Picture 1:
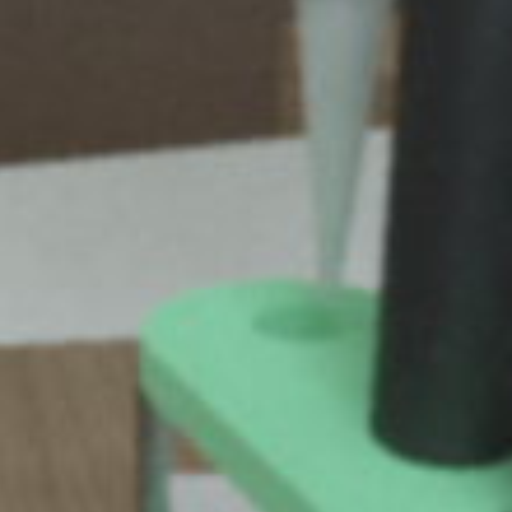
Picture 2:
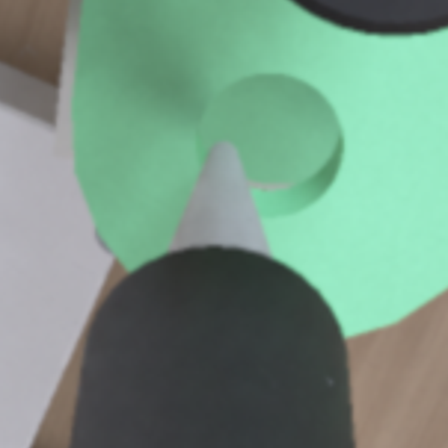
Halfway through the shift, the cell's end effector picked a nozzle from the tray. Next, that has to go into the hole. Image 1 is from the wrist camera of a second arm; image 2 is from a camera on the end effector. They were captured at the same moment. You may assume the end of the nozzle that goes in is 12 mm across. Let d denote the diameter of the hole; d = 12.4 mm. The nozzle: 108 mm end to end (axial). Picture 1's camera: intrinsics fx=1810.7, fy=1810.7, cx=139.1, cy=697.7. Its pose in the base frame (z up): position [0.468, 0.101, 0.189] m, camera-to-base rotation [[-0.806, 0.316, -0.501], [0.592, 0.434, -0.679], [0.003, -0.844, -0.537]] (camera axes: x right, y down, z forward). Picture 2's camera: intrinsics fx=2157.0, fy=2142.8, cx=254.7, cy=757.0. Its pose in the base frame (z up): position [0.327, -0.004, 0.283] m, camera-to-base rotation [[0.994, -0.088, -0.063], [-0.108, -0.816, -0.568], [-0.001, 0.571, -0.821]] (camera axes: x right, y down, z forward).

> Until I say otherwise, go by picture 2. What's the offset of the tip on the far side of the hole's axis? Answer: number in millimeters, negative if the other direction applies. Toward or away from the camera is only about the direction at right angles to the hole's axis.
-0.4
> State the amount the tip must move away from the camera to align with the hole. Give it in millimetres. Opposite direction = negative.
0.4
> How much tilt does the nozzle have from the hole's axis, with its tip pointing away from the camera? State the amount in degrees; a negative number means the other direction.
-1
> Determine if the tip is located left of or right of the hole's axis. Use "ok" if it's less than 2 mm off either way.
Left
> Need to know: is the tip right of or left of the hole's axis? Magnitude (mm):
3.9 mm left
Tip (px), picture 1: (328, 295)
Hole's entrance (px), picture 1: (300, 324)
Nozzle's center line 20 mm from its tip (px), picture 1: (336, 136)
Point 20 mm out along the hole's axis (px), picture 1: (308, 167)
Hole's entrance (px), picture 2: (269, 146)
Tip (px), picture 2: (223, 155)
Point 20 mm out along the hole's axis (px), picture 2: (271, 234)
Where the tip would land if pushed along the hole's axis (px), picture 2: (223, 141)
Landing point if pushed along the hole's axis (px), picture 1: (326, 320)
